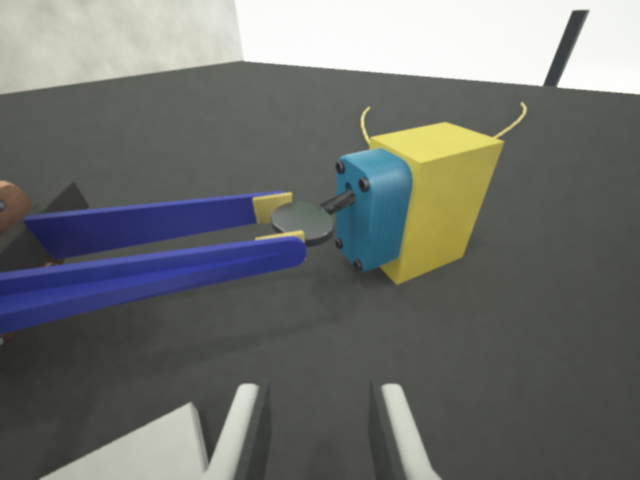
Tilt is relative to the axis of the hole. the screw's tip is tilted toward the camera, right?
no
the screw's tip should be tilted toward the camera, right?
yes
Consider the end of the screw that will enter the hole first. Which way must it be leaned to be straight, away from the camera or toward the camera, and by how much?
Toward the camera, 12°
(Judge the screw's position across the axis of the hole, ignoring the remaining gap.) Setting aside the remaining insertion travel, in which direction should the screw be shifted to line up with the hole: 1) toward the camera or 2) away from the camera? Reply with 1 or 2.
2
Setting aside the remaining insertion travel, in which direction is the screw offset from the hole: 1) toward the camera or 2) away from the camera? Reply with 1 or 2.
1
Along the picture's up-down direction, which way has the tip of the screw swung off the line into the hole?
Upward
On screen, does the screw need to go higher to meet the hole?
Yes
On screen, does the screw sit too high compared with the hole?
No
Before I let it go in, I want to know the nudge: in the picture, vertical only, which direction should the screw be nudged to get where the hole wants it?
Up
